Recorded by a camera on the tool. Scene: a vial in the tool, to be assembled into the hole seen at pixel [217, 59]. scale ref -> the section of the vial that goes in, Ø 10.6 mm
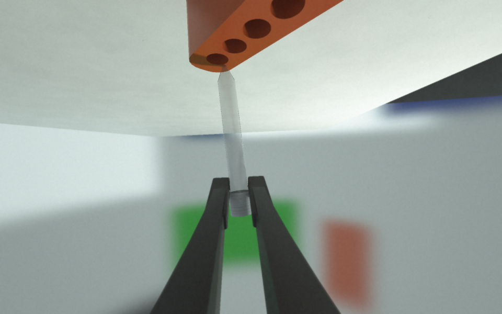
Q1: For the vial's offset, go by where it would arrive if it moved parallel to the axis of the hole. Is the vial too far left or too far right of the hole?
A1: right
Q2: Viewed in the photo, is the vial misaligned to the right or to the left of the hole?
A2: Right
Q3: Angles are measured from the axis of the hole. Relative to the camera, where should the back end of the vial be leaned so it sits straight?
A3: Away from the camera
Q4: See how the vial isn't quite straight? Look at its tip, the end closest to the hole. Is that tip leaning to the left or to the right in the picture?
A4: Left
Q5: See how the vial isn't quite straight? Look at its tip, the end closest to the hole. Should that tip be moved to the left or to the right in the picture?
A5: Right
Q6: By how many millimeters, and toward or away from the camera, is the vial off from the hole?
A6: 7.5 mm away from the camera.
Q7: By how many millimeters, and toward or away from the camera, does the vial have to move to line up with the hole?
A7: 7.5 mm toward the camera.
